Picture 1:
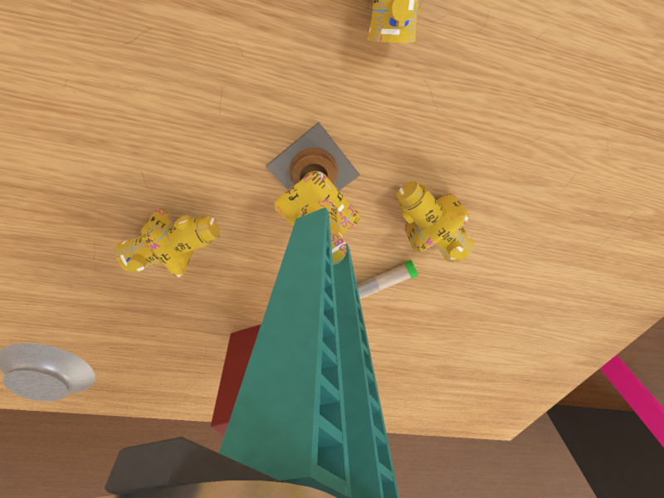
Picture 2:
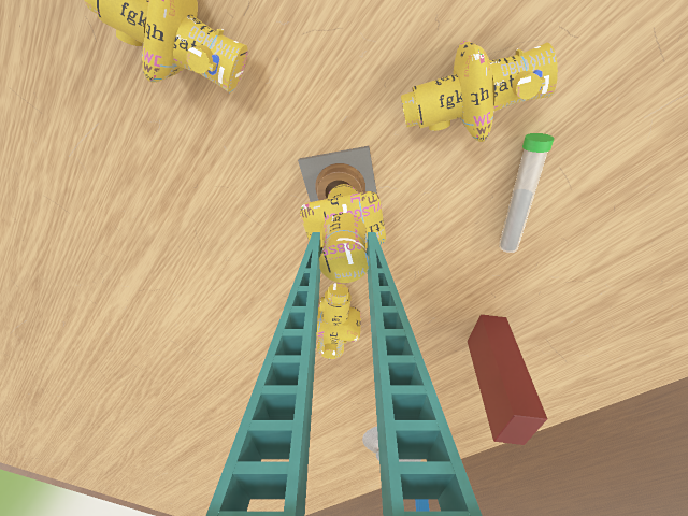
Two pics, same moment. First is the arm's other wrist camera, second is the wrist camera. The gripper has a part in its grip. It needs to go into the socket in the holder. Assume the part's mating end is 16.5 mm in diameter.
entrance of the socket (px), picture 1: [313, 177]
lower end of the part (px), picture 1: [314, 181]
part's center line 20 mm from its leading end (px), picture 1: [316, 197]
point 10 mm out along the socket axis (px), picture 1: [314, 183]
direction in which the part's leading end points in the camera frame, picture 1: [-0.08, -0.65, 0.76]
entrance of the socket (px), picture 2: [339, 193]
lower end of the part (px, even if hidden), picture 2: [344, 195]
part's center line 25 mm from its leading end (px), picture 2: [344, 215]
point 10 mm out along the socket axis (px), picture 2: [338, 200]
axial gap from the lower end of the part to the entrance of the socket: 0.7 mm
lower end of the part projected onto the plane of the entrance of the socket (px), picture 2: [344, 194]
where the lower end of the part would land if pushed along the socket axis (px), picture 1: [314, 181]

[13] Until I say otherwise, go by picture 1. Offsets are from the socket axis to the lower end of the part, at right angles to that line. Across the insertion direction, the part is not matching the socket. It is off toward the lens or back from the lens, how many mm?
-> Back from the lens, 3.0 mm.

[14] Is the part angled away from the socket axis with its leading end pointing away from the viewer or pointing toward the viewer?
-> toward

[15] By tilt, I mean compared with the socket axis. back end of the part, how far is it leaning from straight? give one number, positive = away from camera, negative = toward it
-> +3.9°
